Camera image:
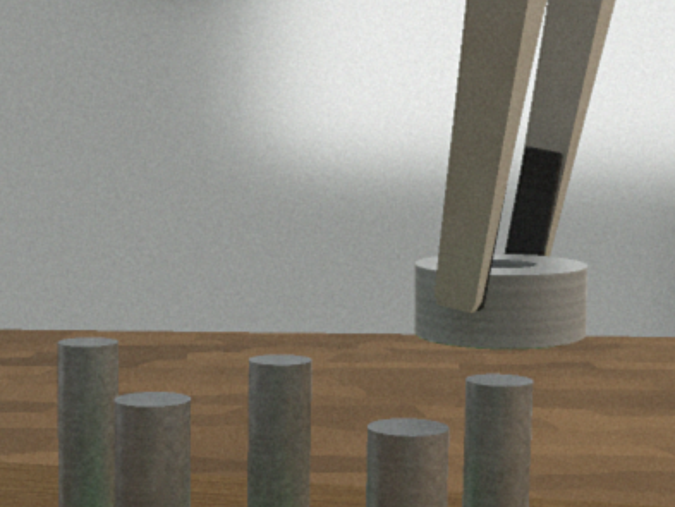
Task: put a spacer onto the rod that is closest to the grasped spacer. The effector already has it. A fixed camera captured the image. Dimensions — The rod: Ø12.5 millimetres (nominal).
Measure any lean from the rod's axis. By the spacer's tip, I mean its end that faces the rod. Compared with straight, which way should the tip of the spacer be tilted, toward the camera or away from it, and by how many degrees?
Toward the camera, 2°
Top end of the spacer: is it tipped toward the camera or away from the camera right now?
toward
